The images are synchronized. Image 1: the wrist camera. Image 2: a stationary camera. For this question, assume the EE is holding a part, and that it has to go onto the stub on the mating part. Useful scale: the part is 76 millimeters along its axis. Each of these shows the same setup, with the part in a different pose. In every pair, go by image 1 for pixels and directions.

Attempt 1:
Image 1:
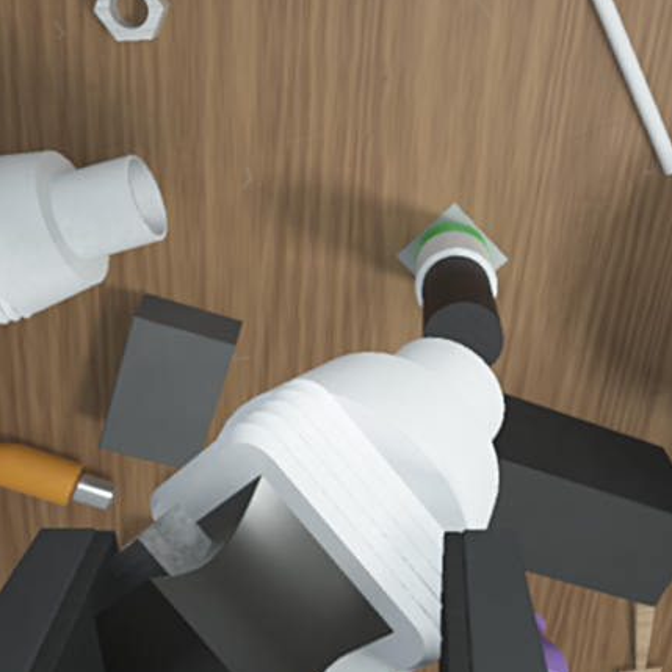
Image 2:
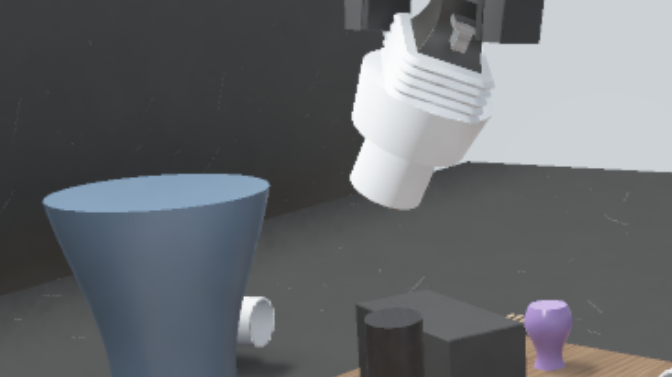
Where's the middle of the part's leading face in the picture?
(443, 395)
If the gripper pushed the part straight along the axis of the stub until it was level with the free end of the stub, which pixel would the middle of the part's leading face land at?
(437, 306)
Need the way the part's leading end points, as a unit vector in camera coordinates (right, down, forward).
[0.39, -0.39, 0.84]

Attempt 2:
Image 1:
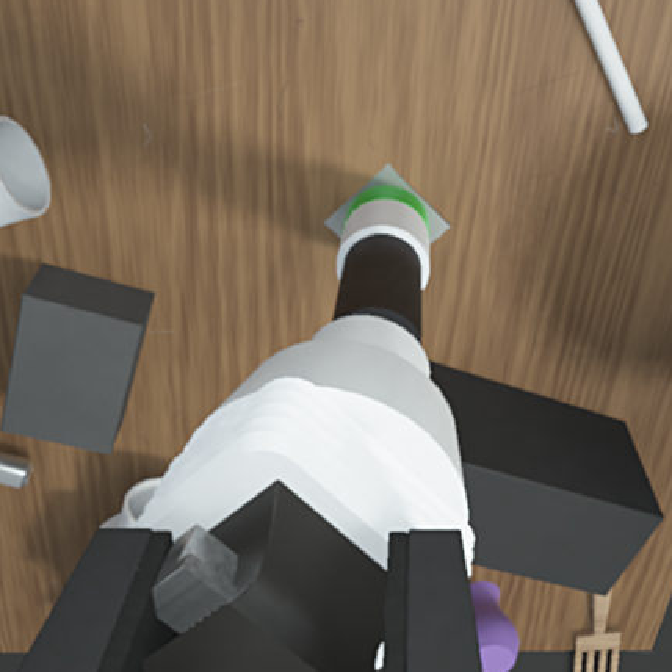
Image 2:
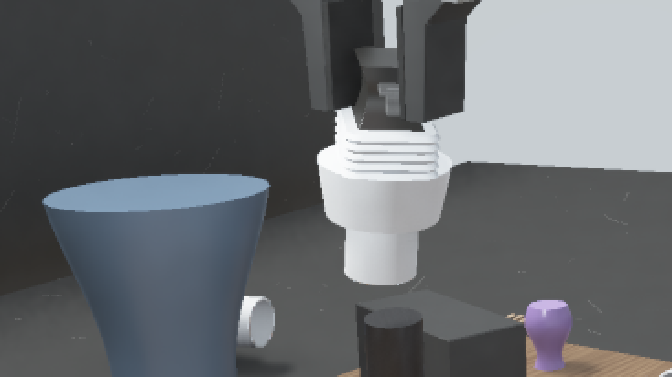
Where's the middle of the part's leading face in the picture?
(366, 370)
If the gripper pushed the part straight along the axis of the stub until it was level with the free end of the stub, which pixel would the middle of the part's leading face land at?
(372, 323)
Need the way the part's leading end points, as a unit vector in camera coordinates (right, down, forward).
[0.07, -0.47, 0.88]

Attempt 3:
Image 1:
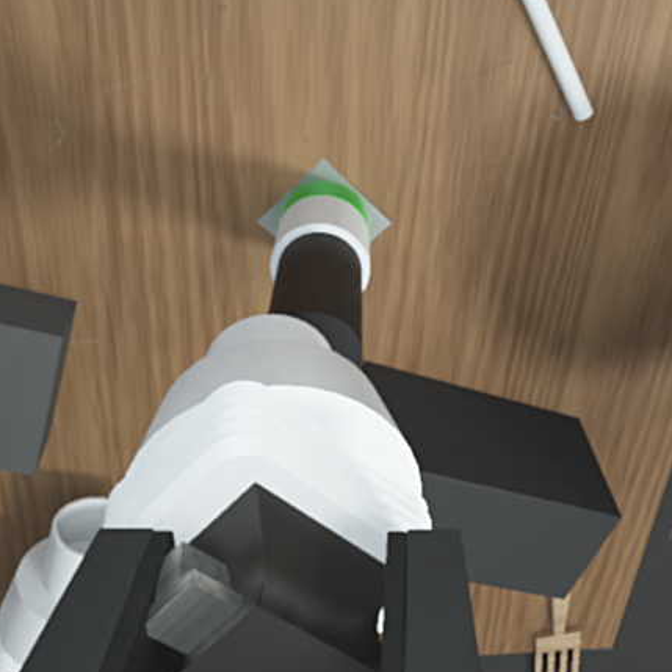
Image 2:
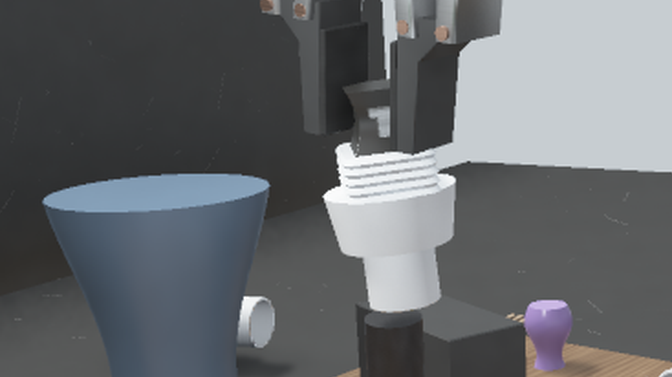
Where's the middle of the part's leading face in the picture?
(270, 370)
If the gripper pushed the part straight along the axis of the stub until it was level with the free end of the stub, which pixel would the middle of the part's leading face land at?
(274, 348)
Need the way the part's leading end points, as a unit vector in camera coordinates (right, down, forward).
[-0.21, -0.47, 0.86]

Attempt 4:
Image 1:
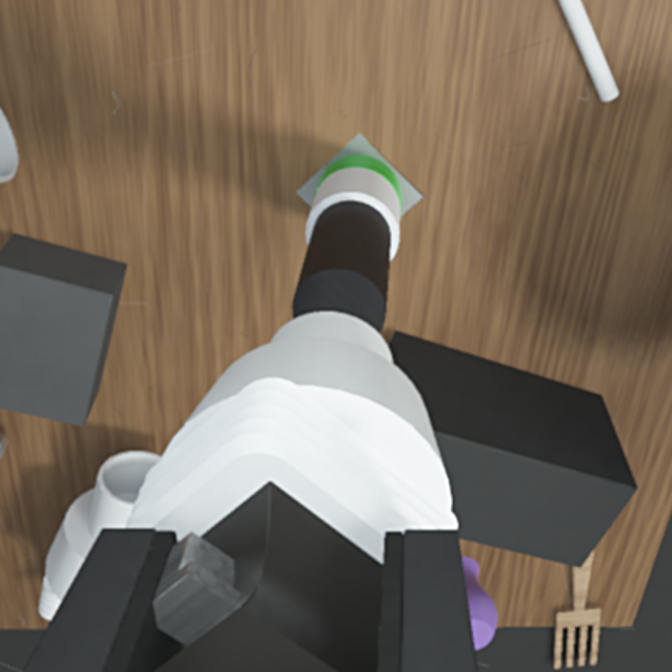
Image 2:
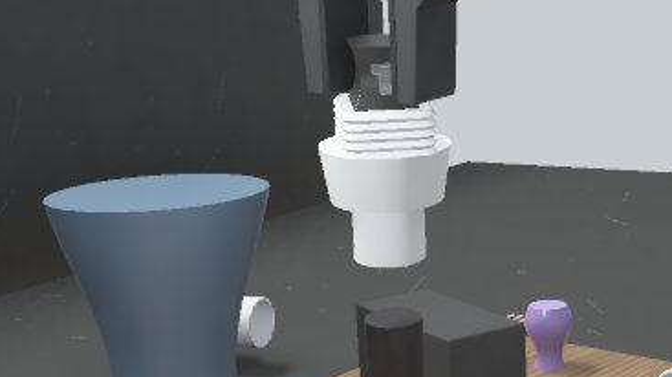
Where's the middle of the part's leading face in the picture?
(329, 366)
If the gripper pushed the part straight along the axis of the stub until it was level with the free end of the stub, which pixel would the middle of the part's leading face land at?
(339, 311)
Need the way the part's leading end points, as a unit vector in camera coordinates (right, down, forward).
[-0.04, -0.48, 0.87]

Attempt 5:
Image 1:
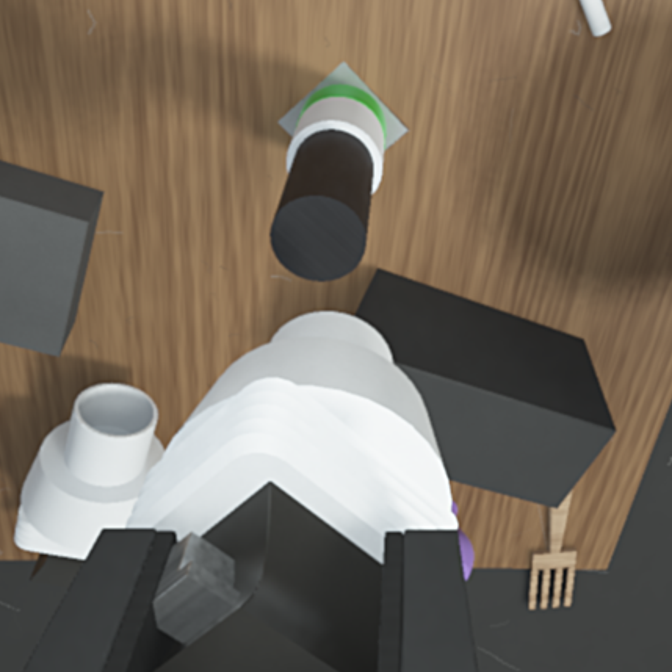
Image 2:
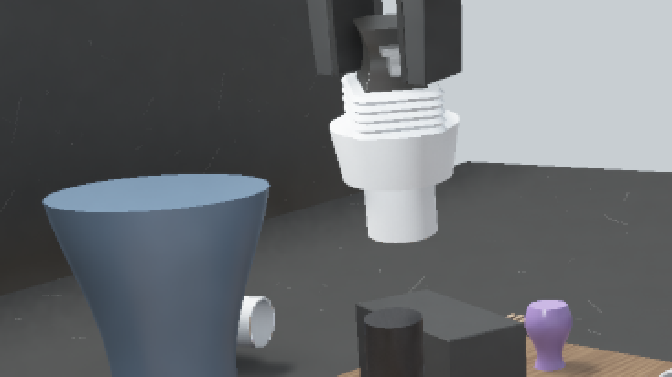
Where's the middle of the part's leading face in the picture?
(329, 366)
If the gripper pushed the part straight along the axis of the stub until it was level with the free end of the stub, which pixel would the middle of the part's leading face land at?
(340, 294)
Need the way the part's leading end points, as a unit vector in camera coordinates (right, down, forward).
[-0.04, -0.48, 0.87]
